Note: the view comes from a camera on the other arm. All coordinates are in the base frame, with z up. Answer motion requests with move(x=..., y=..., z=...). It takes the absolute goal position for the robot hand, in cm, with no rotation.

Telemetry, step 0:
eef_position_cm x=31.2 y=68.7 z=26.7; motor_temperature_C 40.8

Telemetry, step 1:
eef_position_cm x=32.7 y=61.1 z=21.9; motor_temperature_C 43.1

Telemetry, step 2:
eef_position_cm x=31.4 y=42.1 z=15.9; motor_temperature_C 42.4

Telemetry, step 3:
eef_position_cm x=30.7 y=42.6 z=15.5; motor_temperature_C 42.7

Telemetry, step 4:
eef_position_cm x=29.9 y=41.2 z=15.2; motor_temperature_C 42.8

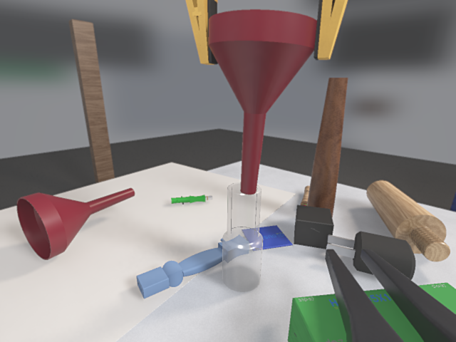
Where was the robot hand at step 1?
x=32.7 y=61.1 z=21.9
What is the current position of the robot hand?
x=29.9 y=41.2 z=15.2
